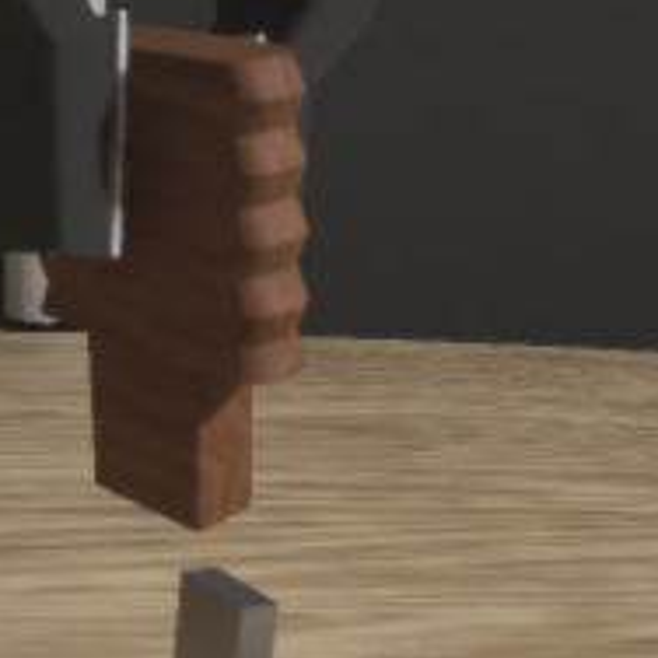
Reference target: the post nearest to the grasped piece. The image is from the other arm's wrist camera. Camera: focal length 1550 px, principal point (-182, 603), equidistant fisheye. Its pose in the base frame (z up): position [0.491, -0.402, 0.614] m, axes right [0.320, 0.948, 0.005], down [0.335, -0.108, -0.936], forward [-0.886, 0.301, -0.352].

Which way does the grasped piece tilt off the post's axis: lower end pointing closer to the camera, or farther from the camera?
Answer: Farther
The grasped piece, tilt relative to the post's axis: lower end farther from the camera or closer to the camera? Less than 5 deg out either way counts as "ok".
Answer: Farther
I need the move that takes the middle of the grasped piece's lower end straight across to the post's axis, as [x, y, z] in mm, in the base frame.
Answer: [4.4, 7.6, 0.0]
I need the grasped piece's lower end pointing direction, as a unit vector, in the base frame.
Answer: [-0.12, 0.18, -0.98]
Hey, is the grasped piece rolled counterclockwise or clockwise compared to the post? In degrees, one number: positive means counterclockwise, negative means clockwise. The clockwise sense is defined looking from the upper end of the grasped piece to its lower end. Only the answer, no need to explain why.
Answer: 14
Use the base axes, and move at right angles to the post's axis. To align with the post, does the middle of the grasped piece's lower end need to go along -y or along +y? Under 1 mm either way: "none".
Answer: +y
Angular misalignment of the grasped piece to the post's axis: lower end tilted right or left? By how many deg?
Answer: 5 deg right
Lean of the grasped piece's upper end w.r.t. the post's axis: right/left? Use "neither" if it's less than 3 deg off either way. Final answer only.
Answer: Left
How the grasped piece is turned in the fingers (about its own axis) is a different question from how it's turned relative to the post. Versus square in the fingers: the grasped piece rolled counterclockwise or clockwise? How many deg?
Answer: 7 deg counterclockwise
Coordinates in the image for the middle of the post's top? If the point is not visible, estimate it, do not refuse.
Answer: (229, 586)
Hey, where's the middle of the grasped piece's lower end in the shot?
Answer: (172, 496)
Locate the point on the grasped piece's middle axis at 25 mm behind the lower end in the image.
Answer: (166, 320)
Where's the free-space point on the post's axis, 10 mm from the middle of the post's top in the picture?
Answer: (235, 516)
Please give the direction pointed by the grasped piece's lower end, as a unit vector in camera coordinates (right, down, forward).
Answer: [0.12, 0.86, 0.50]
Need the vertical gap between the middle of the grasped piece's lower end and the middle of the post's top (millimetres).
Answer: 12.1
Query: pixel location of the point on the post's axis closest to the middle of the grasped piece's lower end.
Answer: (237, 501)
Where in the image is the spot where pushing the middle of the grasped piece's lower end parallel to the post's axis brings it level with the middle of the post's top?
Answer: (165, 581)
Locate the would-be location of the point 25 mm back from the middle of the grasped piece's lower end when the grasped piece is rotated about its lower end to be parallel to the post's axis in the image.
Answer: (184, 310)
